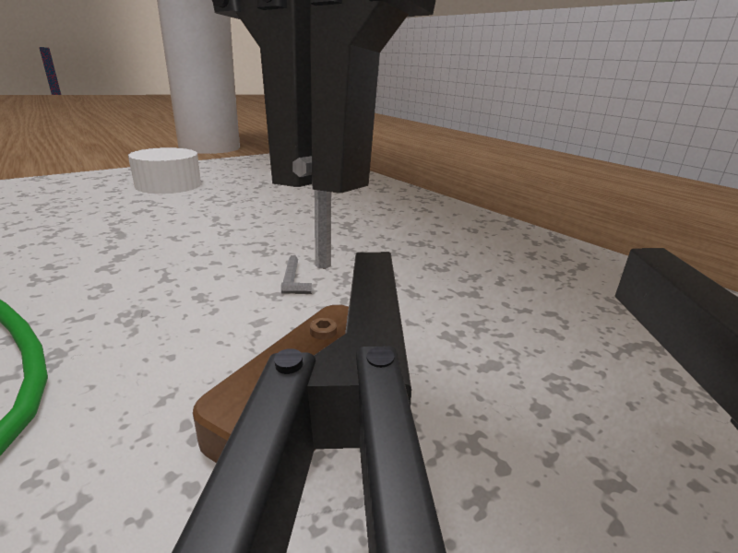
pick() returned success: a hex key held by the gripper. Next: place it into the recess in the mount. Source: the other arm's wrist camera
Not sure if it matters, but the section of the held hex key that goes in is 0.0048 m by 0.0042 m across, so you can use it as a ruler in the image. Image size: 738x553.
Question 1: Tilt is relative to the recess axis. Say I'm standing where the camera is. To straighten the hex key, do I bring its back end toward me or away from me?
Toward
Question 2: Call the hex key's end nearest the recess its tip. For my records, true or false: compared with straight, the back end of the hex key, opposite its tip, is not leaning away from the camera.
False
